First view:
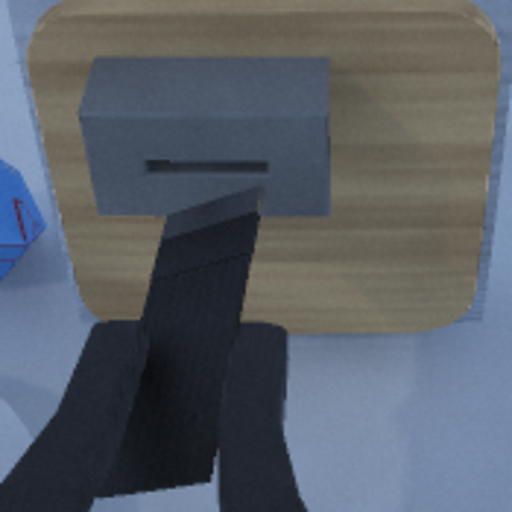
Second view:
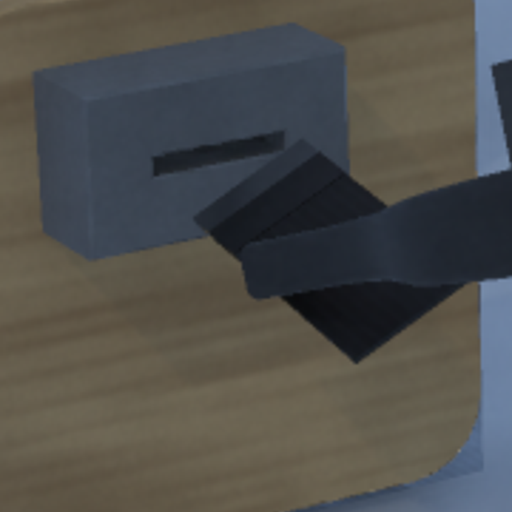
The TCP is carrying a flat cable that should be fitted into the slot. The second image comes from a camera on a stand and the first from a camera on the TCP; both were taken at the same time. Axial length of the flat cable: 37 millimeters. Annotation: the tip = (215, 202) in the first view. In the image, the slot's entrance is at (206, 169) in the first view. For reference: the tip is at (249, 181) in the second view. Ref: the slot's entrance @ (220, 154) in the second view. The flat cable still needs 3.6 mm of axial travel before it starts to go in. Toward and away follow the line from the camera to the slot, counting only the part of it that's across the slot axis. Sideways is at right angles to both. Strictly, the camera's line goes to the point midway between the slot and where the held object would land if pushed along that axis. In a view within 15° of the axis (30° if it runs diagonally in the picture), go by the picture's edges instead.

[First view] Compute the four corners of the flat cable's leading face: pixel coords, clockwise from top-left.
(167, 214), (261, 184), (265, 189), (171, 219)
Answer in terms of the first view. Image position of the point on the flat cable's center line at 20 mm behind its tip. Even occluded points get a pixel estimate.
(183, 344)
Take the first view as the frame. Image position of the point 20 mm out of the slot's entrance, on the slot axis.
(190, 298)
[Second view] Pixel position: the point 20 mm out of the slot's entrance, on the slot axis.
(322, 208)
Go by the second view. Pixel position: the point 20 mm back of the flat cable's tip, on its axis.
(335, 252)
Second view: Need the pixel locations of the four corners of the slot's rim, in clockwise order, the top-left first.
(154, 157), (285, 131), (285, 151), (155, 177)
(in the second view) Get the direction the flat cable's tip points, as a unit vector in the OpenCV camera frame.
[-0.35, -0.41, 0.84]
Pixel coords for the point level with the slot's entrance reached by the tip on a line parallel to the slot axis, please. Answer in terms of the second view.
(231, 171)
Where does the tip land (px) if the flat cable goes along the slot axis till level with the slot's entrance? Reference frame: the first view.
(217, 181)
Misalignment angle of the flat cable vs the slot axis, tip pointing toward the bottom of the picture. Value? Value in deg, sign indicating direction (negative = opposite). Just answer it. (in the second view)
-6
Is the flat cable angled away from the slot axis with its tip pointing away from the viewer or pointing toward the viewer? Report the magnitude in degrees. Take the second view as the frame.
2° away
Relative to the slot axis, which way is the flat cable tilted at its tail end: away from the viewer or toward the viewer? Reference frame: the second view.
toward
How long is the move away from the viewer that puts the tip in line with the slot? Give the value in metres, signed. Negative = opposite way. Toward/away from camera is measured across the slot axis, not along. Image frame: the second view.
-0.002
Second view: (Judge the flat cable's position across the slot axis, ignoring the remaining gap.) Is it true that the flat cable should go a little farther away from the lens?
No
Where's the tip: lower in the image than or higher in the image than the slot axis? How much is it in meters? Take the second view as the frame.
0.001 m lower
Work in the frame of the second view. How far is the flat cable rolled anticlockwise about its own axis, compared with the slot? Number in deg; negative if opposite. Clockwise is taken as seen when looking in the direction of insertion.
28
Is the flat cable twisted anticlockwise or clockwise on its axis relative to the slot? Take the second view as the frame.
anticlockwise
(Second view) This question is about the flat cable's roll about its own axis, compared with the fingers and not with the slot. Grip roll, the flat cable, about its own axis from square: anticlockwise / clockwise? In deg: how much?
29° anticlockwise
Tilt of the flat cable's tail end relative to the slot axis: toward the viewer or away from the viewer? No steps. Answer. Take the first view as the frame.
away
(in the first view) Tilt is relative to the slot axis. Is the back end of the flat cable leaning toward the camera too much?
No
